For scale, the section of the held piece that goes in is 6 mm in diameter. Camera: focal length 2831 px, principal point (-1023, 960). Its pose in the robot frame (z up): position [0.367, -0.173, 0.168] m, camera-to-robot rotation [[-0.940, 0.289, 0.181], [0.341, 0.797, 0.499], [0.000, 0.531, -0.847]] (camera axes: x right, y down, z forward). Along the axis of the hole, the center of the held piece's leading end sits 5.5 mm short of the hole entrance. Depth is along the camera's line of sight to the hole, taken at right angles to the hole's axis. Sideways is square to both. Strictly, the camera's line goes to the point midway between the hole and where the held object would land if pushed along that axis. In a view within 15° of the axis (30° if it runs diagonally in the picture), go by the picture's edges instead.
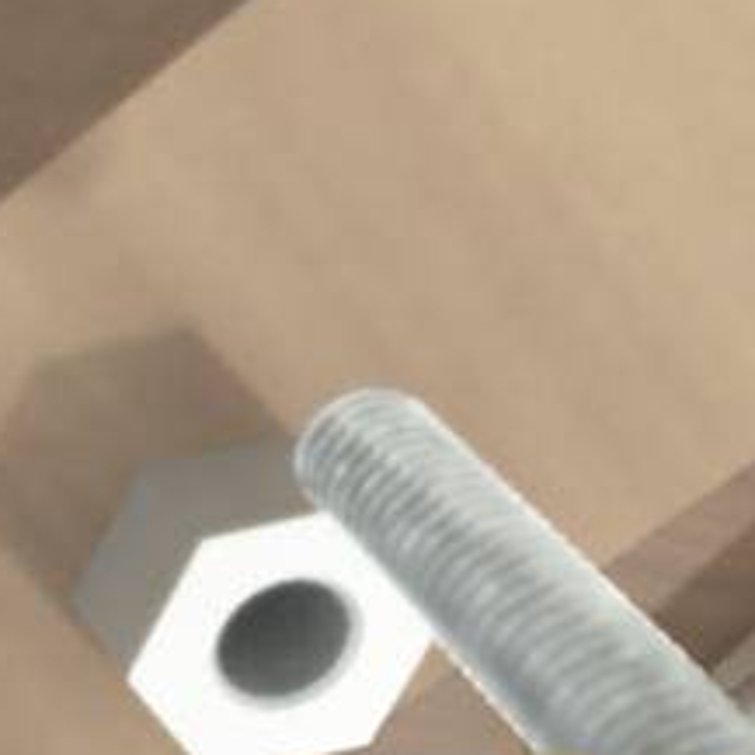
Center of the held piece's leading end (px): (358, 446)
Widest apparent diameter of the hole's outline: 143 px
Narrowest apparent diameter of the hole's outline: 108 px
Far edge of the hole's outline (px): (326, 682)
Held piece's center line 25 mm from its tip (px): (600, 695)
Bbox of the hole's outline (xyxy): [220, 584, 354, 702]
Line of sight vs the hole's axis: 35 degrees
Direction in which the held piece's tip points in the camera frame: [0.04, -0.53, 0.85]
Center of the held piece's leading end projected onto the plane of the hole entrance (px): (310, 402)

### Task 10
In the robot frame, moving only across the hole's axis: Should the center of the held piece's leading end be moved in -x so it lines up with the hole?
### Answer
No

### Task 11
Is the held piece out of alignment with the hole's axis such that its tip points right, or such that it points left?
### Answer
Right

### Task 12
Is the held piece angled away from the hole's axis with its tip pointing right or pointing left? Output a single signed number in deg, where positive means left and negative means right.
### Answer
-2

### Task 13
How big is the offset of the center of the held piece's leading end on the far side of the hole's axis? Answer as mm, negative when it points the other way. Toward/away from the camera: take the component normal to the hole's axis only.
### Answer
-10

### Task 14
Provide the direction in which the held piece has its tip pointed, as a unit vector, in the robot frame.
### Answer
[-0.04, 0.01, -1.00]

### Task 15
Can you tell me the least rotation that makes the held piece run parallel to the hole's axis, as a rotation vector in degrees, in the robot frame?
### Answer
[-1, -2, 0]
